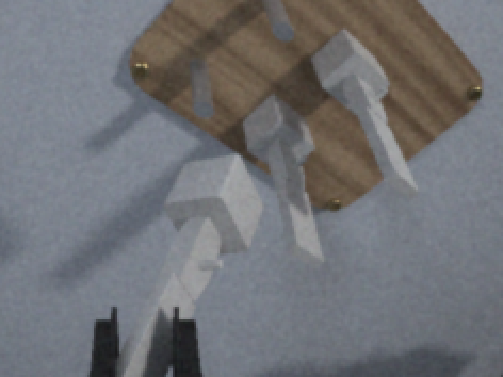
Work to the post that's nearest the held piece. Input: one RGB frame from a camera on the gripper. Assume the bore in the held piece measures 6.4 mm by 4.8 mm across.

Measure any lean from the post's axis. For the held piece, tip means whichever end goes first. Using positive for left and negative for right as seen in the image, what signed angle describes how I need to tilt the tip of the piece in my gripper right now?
20°
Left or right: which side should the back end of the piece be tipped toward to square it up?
Right
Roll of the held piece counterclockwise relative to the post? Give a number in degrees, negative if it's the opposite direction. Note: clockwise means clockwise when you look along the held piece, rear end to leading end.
-23
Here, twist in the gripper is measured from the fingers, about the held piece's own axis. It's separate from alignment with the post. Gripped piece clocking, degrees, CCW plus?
+29°
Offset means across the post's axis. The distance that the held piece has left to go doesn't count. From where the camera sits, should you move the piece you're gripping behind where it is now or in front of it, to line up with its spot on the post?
In front
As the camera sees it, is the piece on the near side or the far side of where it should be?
the far side
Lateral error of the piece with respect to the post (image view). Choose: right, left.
Right
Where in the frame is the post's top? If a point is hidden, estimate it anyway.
[203, 110]
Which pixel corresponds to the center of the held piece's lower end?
[224, 185]
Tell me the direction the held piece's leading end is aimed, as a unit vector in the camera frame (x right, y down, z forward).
[0.39, -0.67, 0.63]
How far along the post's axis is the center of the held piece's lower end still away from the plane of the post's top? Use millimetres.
26.4 mm
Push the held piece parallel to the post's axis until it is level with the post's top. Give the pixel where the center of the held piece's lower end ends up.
[216, 114]
